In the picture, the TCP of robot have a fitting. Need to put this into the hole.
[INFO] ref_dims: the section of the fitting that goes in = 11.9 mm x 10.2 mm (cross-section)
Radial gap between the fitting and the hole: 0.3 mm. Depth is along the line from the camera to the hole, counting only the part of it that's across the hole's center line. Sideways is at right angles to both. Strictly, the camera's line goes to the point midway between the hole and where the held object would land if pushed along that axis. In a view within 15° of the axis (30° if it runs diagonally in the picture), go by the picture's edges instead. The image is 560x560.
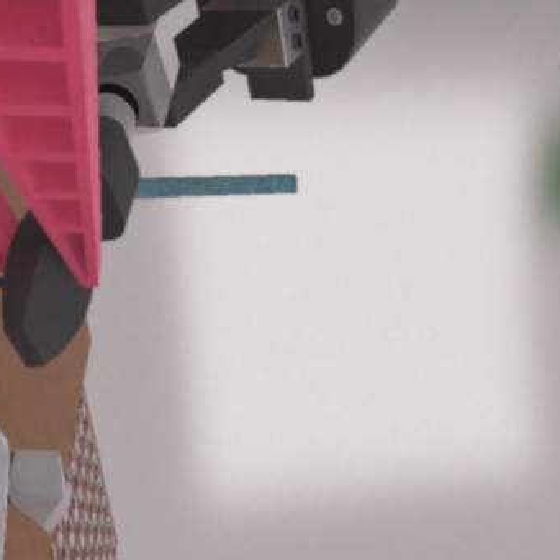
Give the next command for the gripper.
It's lined up and straight, so guide it straight in.
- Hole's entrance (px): (113, 107)
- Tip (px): (113, 111)
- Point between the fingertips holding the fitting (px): (61, 273)
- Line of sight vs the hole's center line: 29°
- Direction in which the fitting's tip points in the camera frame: [-0.03, -0.75, 0.66]
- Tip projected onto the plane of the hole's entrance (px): (114, 107)
